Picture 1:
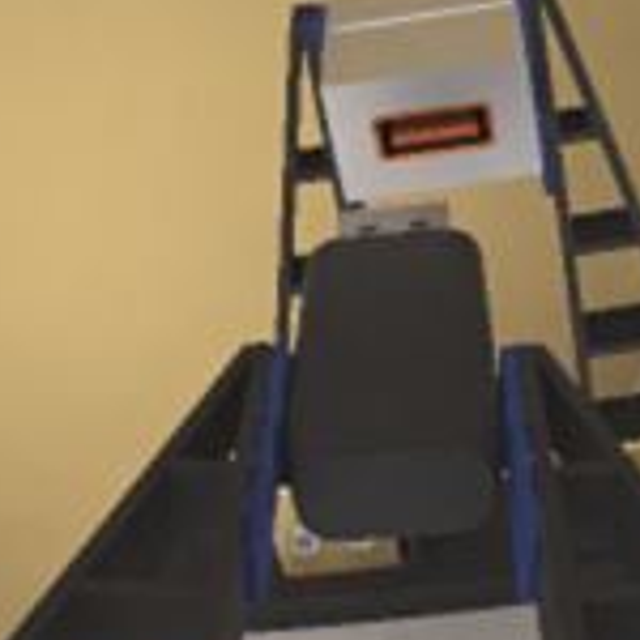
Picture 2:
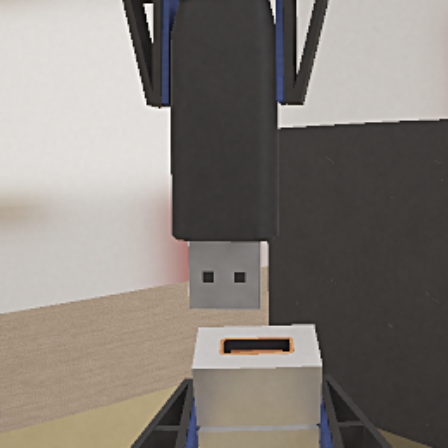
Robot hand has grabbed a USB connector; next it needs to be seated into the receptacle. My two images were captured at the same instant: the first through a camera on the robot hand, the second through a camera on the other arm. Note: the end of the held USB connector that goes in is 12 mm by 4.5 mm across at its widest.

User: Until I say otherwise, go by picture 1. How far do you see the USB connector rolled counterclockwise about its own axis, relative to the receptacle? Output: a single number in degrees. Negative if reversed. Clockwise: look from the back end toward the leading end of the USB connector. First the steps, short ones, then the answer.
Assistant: Across its leading end, its midline runs from (340, 229) to (450, 219)
Matched to the receptacle, that would run from (340, 233) to (450, 216)
So it's rolled about 4° clockwise
=> -4
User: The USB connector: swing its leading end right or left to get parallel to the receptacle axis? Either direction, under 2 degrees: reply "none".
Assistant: none
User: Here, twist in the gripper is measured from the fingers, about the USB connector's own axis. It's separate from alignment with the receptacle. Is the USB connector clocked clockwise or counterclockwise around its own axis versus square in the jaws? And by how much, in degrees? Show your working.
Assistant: Across its leading end, its midline runs from (340, 229) to (450, 219)
Square in the fingers, that would run from (340, 224) to (451, 224)
So it's rolled about 6° counterclockwise
=> counterclockwise, 6 degrees
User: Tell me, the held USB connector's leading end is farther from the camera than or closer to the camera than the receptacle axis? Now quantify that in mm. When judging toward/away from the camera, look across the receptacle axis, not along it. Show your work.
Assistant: Picture 1: leading end at (395, 224), receptacle at (433, 131)
Picture 2: leading end at (225, 306), receptacle at (256, 345)
Let g be the gap along the axis, d the offset away from picture 1's camera, and s the offset to the right in picture 1
s ≈ -4.5 mm
In picture 1 it looks 9.8 mm out along the axis: 0.53 g + 0.85 d + 0.02 s = 9.8
In picture 2 it looks 6.8 mm out along the axis: 0.86 g - 0.5 d - 0.07 s = 6.8
Solving: g = 10.5 mm, d = 5.1 mm
=> farther, 5.1 mm
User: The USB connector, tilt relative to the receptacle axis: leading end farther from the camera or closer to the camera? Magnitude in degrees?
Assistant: farther, 12 degrees
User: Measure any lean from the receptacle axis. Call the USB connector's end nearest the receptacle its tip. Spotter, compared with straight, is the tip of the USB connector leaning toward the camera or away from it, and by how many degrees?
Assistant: Away from the camera, 12°
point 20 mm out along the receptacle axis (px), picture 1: (439, 236)
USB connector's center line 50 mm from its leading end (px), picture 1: (393, 480)
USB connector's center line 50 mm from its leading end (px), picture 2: (224, 13)
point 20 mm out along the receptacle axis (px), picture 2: (254, 245)
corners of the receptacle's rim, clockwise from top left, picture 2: (223, 339), (289, 338), (290, 351), (222, 353)
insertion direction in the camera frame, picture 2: [0.03, 0.95, 0.32]
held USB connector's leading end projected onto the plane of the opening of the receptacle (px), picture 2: (228, 358)
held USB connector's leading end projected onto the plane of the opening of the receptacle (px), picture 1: (394, 171)
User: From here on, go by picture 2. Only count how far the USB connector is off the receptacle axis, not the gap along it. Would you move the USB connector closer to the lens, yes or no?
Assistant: No
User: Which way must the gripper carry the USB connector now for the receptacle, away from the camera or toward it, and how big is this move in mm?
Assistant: Away from the camera, 4.3 mm.
